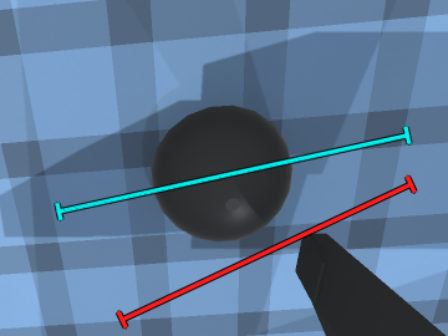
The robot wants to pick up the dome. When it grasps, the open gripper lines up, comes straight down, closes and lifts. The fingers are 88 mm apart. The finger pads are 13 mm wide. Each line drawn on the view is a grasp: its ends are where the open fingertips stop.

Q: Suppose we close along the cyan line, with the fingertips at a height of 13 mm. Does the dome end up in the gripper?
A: No.
